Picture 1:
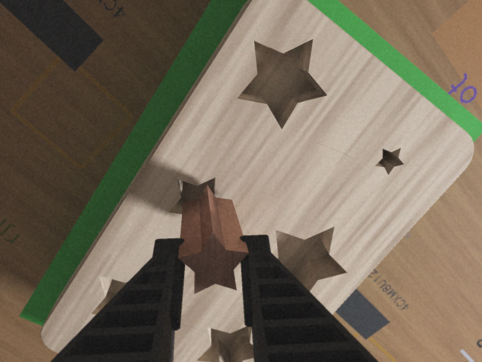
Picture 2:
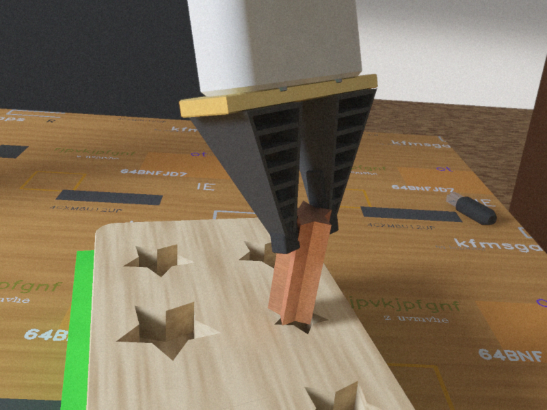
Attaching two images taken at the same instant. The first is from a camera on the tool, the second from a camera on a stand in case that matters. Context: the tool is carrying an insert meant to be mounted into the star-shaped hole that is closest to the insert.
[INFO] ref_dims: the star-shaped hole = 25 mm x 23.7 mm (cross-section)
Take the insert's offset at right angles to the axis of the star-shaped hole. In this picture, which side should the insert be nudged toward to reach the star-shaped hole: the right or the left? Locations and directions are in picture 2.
It should be nudged toward the right.

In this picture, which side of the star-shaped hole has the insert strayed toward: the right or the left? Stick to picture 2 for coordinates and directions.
It has strayed toward the left.

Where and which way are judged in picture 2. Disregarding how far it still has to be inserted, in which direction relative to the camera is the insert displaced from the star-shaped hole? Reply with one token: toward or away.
toward

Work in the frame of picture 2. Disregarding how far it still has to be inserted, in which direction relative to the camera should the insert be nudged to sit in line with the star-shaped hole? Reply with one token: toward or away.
away

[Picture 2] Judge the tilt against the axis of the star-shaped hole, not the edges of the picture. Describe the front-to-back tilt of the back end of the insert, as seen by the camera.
Leaning toward the camera

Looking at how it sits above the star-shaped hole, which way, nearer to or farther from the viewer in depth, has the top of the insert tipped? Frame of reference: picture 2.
Toward the viewer

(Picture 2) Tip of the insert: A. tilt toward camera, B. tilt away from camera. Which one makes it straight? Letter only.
A

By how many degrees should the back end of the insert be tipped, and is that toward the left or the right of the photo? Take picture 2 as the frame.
4°, toward the left.
